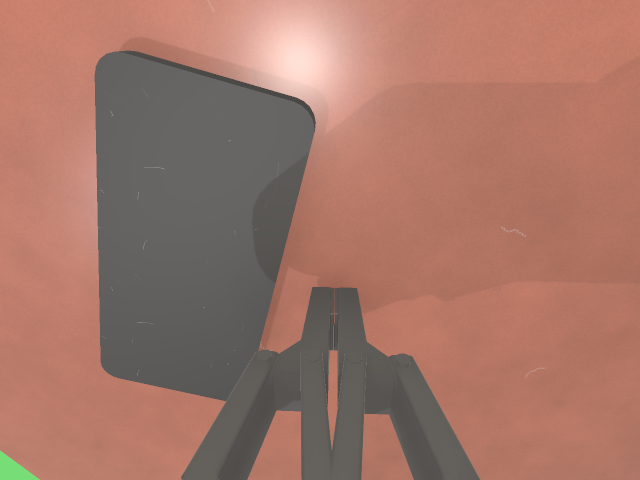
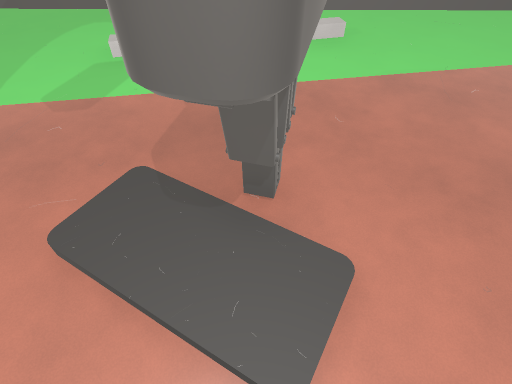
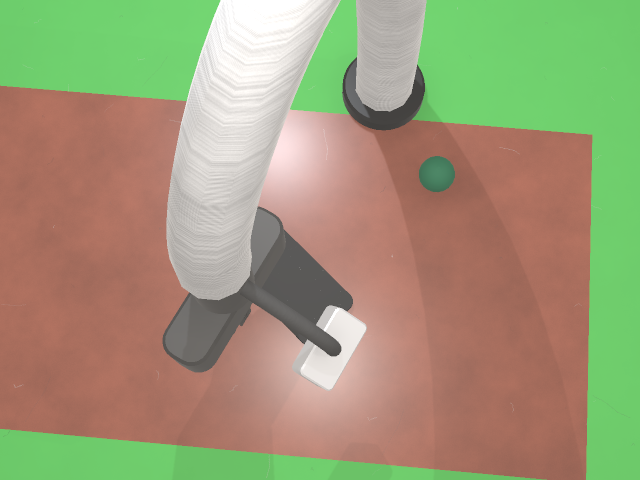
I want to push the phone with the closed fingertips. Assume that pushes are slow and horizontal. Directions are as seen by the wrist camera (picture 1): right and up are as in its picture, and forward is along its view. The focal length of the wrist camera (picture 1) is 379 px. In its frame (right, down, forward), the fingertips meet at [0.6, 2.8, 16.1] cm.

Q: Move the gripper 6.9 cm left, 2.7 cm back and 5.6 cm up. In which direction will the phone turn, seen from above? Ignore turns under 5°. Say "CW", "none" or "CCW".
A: CCW

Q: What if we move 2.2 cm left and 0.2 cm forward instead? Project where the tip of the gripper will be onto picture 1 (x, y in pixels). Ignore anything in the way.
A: [283, 304]

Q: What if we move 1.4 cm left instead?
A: [300, 305]
